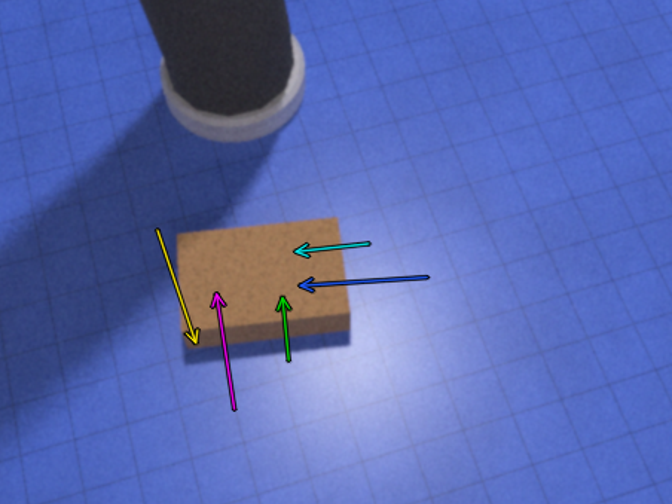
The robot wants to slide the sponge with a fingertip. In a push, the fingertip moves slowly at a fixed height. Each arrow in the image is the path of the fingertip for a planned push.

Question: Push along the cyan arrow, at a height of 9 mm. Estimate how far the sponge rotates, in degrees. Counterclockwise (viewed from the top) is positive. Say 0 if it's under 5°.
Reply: 15
